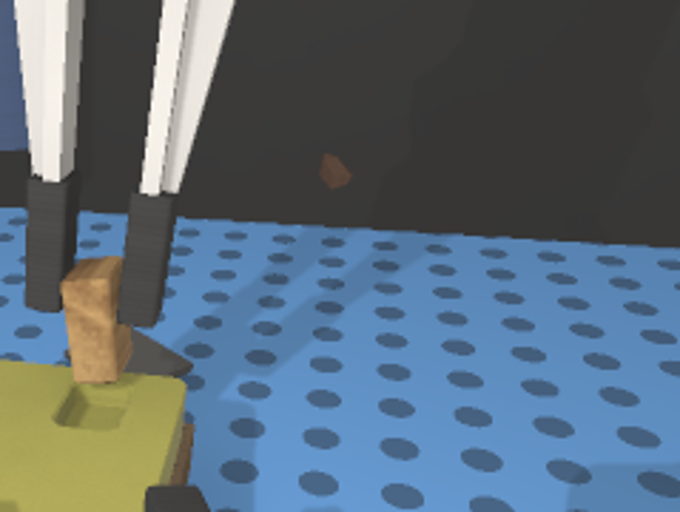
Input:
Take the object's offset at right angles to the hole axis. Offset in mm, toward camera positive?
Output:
-15.9 mm

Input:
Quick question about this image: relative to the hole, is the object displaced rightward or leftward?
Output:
It's displaced rightward.

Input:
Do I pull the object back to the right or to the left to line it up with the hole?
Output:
left

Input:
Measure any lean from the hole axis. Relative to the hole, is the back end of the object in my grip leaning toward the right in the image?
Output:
No
